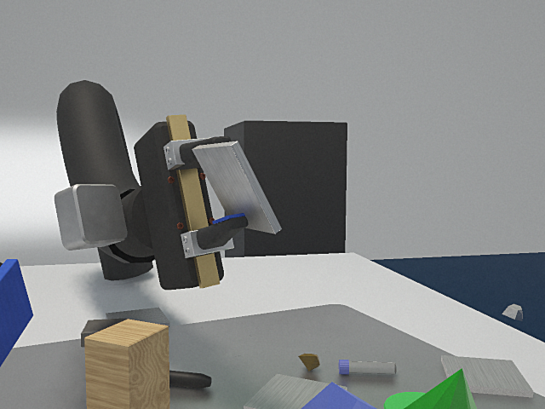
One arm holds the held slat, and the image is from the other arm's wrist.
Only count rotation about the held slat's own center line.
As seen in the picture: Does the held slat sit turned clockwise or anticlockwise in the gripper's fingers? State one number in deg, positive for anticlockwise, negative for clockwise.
23

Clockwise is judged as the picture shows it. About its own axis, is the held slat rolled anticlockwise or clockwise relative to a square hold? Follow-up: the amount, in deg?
anticlockwise, 23 deg
